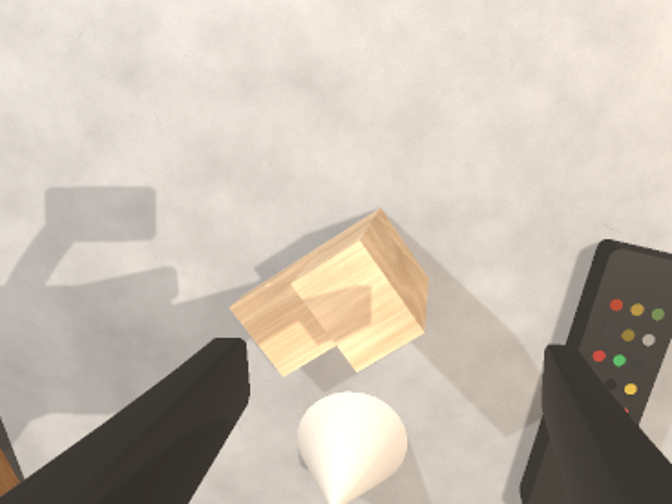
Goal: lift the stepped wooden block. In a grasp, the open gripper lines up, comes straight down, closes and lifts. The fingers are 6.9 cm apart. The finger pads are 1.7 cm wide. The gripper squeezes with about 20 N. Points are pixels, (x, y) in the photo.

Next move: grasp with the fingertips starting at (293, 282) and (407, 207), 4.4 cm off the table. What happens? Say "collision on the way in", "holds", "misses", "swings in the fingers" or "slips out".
holds
